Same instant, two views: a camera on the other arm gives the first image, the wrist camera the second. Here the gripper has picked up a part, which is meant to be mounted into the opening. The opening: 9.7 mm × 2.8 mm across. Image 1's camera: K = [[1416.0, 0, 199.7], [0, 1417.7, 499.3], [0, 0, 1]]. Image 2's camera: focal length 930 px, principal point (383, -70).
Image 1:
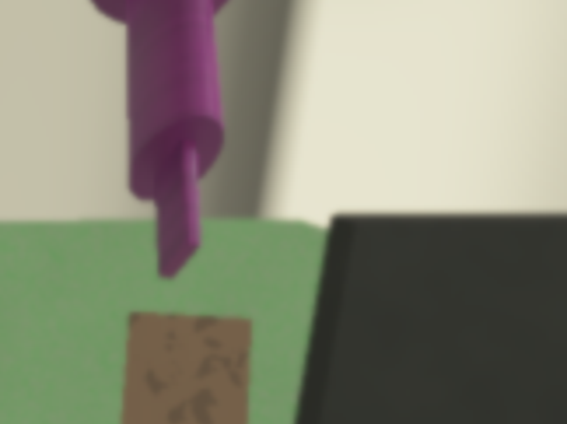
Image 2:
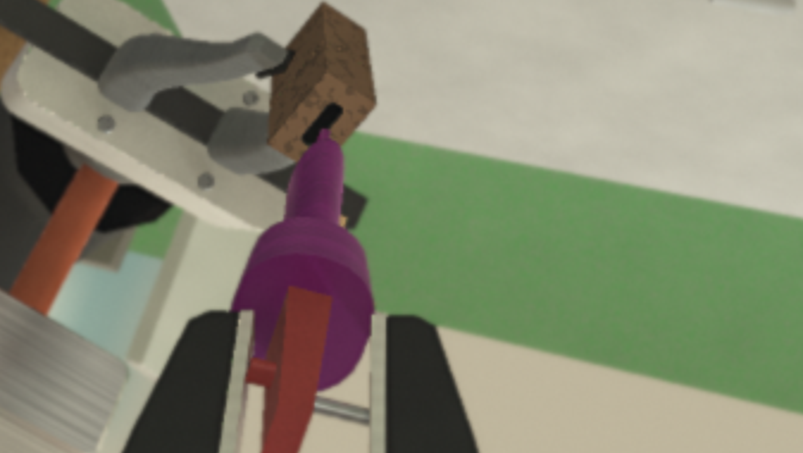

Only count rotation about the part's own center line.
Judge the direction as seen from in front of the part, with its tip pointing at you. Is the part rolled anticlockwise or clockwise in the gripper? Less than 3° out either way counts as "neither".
anticlockwise
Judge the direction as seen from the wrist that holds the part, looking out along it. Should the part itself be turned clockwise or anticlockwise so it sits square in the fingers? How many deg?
anticlockwise, 15°
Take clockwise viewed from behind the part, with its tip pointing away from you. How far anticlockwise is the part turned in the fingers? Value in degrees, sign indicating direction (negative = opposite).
-15
